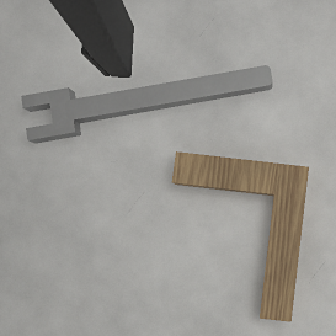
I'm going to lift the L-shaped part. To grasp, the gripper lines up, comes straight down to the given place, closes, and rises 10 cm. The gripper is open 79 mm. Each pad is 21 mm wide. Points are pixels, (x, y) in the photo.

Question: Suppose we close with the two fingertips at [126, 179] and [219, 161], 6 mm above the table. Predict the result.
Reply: A finger hits the L-shaped part on the way in.
